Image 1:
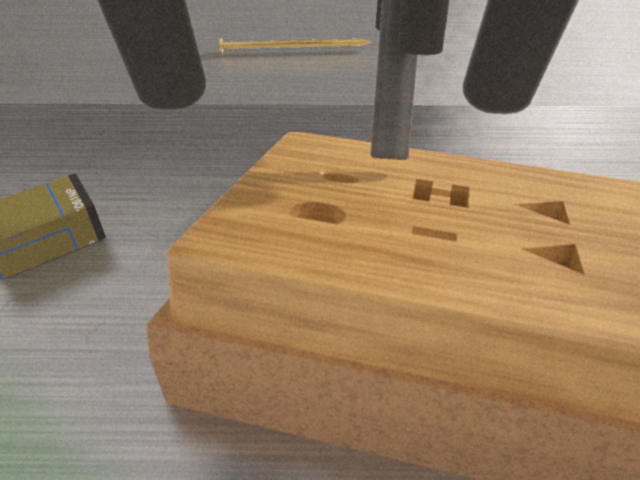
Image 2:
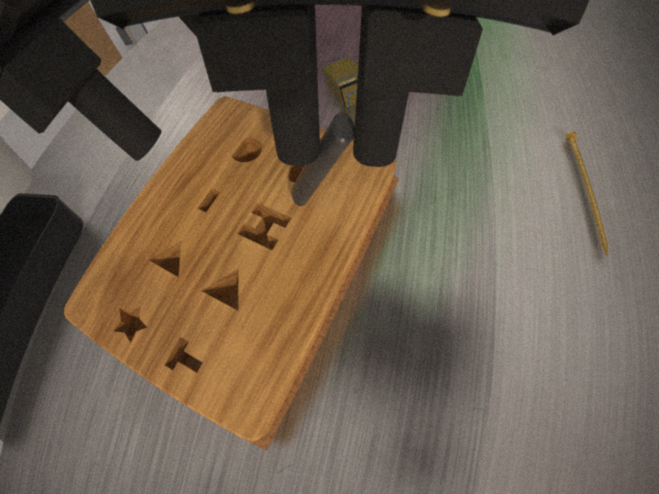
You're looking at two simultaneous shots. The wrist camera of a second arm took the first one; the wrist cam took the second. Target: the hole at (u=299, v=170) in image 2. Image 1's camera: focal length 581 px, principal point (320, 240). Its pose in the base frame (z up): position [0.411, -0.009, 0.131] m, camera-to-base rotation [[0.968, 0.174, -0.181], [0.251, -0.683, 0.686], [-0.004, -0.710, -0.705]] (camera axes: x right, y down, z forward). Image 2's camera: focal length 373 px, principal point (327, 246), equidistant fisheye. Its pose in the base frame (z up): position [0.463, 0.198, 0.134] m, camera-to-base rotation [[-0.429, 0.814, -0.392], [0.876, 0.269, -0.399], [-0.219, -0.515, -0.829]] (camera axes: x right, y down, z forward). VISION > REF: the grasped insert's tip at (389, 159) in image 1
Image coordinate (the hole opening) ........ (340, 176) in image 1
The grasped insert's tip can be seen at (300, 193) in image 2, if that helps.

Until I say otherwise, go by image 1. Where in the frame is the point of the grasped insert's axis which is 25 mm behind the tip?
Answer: (396, 69)

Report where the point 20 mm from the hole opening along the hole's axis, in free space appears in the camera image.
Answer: (346, 107)

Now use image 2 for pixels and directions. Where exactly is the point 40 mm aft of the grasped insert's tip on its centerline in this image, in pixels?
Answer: (340, 132)

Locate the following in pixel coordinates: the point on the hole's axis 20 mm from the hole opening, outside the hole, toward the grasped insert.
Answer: (298, 139)

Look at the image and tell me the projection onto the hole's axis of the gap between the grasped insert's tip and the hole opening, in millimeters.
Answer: 4.9 mm

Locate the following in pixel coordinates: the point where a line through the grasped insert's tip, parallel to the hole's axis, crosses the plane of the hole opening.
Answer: (300, 200)

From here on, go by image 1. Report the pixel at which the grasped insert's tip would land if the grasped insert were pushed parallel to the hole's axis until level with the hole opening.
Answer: (387, 174)

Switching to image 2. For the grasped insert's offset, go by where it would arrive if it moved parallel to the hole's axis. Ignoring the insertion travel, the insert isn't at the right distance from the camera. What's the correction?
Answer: Move it farther from the camera.

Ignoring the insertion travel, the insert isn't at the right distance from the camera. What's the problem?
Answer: It's too close to the camera.

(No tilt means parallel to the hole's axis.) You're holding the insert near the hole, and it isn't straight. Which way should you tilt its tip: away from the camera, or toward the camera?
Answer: toward

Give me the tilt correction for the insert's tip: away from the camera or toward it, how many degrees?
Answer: Toward the camera, 5°

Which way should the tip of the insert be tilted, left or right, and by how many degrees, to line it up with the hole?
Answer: Right, 18 degrees

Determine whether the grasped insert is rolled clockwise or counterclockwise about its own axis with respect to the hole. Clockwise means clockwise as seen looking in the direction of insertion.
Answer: counterclockwise

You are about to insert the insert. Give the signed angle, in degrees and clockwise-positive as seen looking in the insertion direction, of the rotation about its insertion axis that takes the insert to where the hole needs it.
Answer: +24°
